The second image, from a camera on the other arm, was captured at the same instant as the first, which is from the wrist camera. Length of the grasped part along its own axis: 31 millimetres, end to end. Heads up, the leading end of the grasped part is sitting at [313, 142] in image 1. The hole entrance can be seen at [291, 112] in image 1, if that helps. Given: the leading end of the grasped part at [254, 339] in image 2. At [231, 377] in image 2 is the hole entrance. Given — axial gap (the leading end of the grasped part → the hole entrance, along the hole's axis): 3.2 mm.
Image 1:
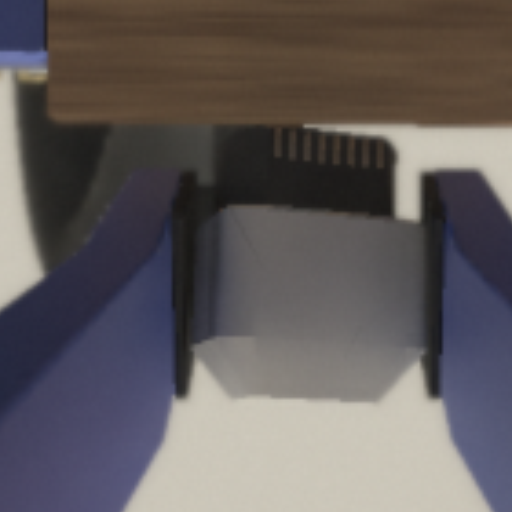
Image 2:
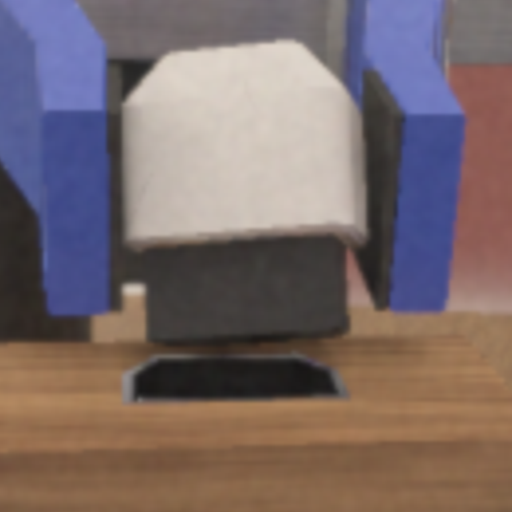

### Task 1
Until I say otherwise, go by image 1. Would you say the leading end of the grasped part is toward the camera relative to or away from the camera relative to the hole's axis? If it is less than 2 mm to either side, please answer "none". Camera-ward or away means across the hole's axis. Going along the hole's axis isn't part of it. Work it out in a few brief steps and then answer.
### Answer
Leading end at [313, 142], hole at [291, 112]
Gap along the axis ≈ 3.2 mm
Pushed straight in, it lands at [314, 115]
Its miss has a component of 2.6 px toward the camera
Scale that way ≈ 0.84 px/mm
Offset = 2.6 / 0.84 = 3.1 mm
So: toward

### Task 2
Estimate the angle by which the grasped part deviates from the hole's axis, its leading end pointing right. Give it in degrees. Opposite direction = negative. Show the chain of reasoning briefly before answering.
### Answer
Leading end at [313, 142]
30 mm back along its center line: [304, 397]
If it were straight, that would be at [310, 385]
The difference has a component of 6.9 px left
At about 8.46 px/mm, that's 6.9 / 8.46 = 0.8 mm
Its rear end leans asin(0.8 / 30) = 2° that way, so its leading end points right
So: 2

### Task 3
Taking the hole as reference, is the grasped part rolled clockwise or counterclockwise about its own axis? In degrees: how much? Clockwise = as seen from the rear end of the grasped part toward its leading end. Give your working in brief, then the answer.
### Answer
Across its leading end, its midline runs from [230, 133] to [394, 151]
Matched to the hole, that would run from [227, 138] to [399, 145]
So it's rolled about 16° clockwise
So: 16° clockwise

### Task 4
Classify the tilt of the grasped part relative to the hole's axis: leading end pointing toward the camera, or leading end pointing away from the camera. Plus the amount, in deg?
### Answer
21° away

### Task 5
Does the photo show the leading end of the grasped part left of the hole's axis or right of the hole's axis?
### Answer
right

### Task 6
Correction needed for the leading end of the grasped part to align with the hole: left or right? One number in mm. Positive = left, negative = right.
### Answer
2.7
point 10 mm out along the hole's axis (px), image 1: [290, 193]
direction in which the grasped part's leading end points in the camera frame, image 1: [0.03, -0.96, 0.27]
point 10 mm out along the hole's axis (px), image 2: [232, 286]
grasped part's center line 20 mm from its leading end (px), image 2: [245, 157]
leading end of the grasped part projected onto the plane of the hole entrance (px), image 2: [254, 367]
